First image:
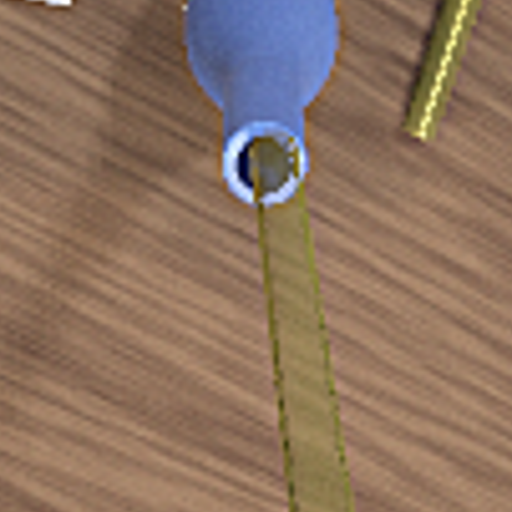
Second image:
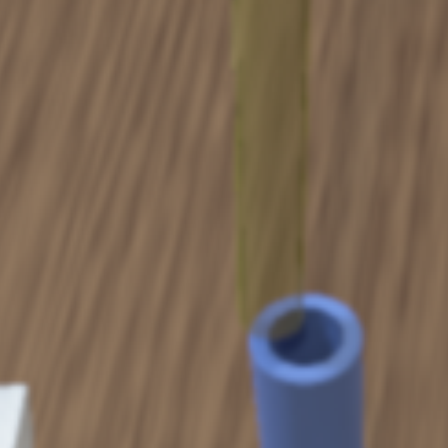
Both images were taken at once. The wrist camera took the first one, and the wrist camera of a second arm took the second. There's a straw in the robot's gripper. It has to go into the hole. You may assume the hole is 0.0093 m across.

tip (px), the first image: (273, 152)
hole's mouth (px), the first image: (264, 165)
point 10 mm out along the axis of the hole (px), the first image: (265, 190)
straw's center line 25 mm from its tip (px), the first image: (284, 232)
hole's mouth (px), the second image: (305, 336)
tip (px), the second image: (270, 315)
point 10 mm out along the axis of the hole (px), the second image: (302, 283)
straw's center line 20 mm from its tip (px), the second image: (271, 190)
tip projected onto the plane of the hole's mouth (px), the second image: (272, 337)
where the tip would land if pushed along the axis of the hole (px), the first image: (273, 142)
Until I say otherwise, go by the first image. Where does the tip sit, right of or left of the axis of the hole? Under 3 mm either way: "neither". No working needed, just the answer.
neither
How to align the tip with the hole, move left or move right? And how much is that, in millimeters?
1.6 mm left
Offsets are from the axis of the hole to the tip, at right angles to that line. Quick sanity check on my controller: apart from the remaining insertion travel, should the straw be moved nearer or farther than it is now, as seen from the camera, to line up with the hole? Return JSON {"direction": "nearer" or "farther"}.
{"direction": "farther"}
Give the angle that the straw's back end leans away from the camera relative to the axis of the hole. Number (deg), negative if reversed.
5
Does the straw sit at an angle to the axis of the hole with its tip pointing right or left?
left
